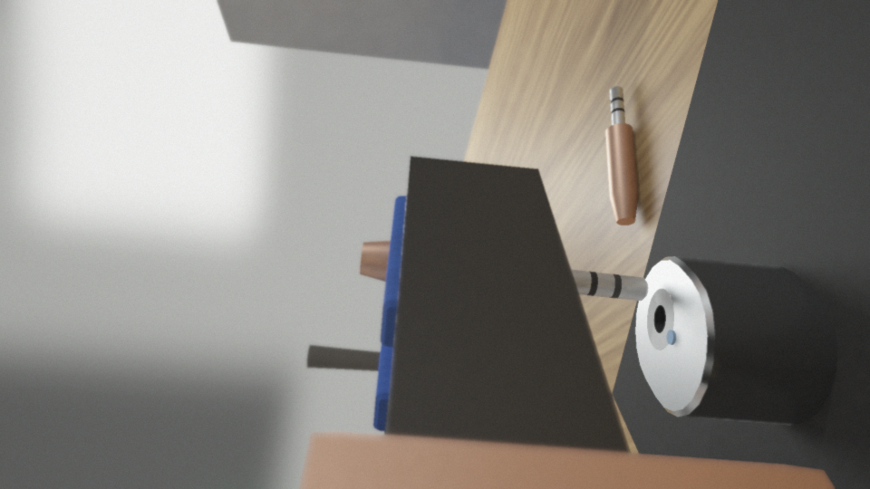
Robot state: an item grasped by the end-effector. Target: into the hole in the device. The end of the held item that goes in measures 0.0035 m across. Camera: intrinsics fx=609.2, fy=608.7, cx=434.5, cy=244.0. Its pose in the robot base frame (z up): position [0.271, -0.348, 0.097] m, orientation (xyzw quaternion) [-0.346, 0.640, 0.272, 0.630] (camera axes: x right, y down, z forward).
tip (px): (645, 289)
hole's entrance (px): (660, 319)
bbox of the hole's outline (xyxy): [654, 305, 666, 333]
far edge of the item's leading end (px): (641, 289)
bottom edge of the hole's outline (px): (659, 333)
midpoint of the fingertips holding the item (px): (458, 260)
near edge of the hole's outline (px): (666, 319)
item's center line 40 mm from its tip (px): (372, 259)
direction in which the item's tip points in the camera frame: [0.99, 0.11, 0.07]
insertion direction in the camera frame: [0.99, 0.09, 0.06]
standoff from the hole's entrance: 1.4 mm
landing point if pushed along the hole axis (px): (654, 290)

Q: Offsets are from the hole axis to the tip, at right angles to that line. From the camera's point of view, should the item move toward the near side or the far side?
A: Toward the near side.

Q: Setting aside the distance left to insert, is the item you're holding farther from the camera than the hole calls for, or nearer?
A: Farther

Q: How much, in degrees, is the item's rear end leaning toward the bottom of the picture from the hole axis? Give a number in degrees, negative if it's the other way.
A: -1

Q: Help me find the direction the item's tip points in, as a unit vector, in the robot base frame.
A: [-0.01, 0.02, -1.00]

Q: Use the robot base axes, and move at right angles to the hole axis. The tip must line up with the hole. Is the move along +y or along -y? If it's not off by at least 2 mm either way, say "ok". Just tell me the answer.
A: ok

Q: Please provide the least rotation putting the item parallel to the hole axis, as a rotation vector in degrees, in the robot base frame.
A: [-1, -1, 0]

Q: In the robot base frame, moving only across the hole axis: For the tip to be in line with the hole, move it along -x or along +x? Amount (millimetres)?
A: -x, 4.7 mm

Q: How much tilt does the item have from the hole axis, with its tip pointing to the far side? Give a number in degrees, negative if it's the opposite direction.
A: 1
